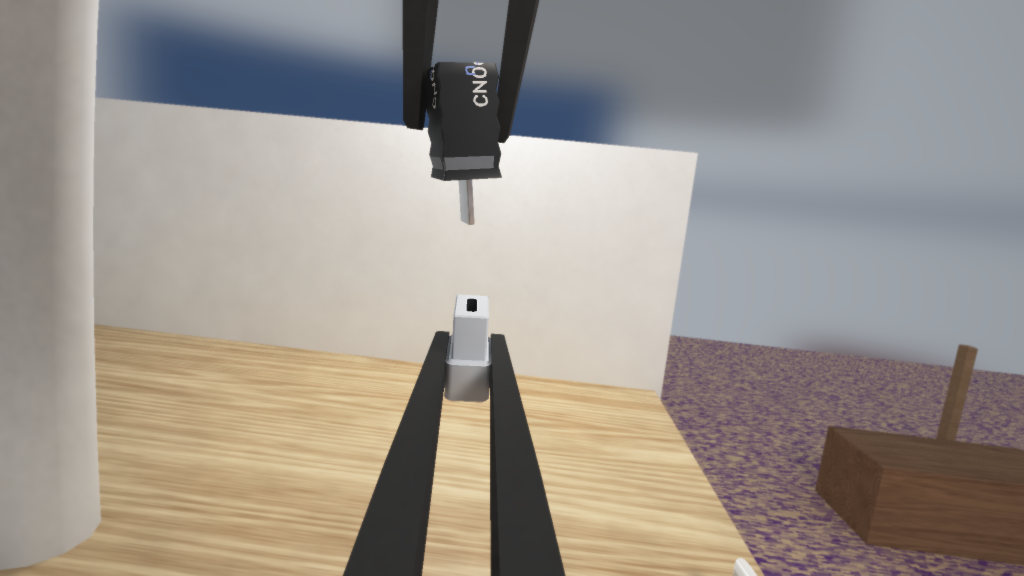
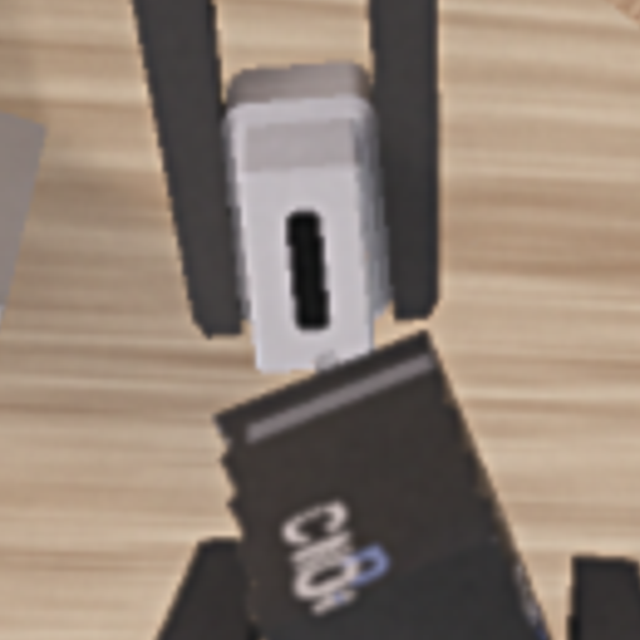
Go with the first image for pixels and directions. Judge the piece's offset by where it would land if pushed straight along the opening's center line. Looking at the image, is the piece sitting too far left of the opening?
Yes

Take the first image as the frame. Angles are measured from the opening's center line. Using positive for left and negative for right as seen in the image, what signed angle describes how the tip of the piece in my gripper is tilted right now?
-6°

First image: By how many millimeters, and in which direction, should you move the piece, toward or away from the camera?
1.6 mm toward the camera

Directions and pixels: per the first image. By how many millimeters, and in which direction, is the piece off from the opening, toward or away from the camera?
1.6 mm away from the camera

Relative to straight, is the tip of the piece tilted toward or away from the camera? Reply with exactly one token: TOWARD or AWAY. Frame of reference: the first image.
TOWARD

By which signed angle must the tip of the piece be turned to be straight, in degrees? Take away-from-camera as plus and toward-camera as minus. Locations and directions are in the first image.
+3°

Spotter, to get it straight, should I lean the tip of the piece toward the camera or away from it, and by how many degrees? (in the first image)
Away from the camera, 3°
